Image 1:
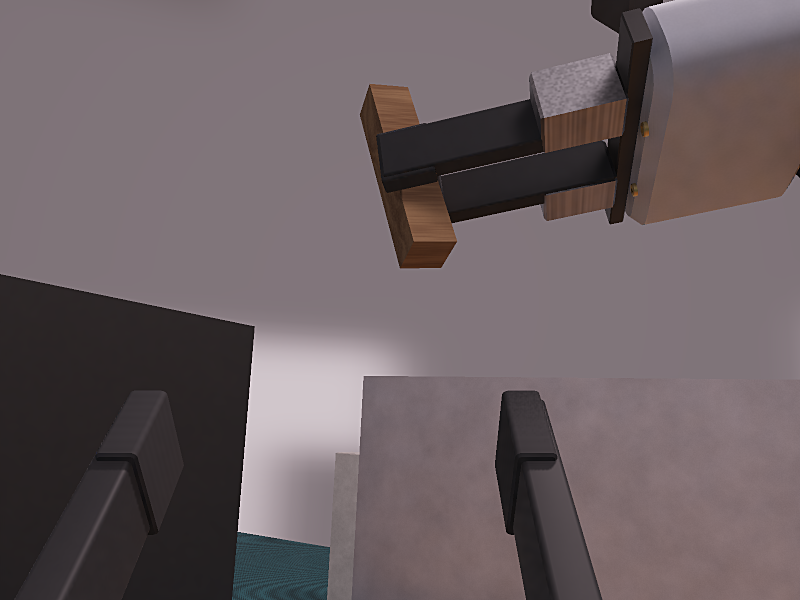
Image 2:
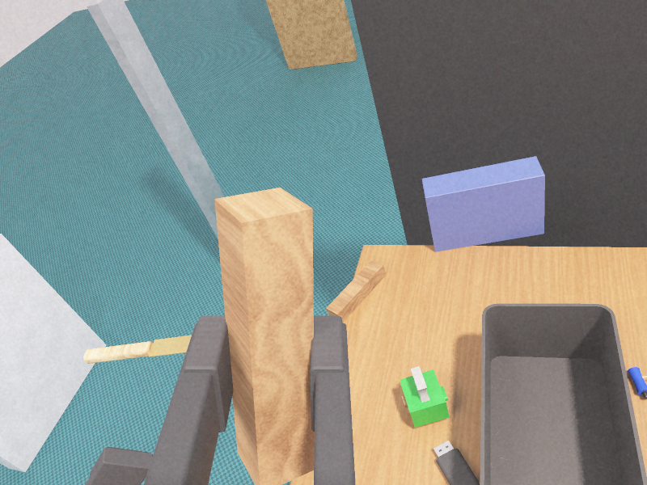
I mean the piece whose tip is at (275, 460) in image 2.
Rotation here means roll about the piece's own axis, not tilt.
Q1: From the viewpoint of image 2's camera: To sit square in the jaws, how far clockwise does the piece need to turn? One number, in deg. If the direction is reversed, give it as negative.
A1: +30
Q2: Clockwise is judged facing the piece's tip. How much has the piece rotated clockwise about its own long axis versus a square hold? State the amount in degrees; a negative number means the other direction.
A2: +30
